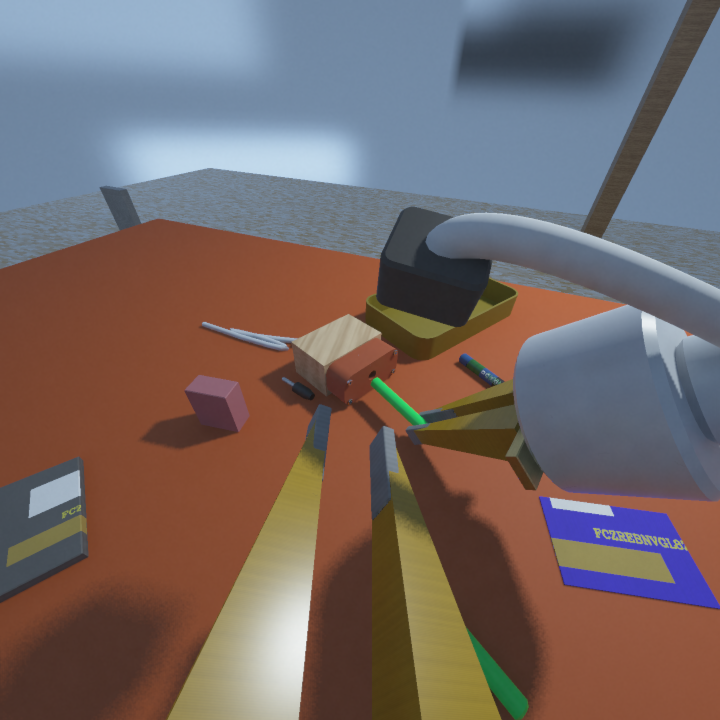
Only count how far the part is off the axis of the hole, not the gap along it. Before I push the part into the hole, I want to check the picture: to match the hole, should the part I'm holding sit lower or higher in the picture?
higher

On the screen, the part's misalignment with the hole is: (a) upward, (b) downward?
(b) downward

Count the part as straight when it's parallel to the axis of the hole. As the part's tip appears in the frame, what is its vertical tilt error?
Tip tilted up

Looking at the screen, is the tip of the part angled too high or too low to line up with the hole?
Too high

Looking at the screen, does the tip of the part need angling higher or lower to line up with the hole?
Lower

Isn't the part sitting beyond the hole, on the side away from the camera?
No

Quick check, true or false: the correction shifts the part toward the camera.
False

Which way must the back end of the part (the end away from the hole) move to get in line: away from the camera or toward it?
Away from the camera

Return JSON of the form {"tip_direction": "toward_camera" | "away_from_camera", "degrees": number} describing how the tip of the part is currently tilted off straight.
{"tip_direction": "away_from_camera", "degrees": 5}

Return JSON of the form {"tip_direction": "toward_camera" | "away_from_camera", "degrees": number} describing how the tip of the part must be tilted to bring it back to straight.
{"tip_direction": "toward_camera", "degrees": 5}
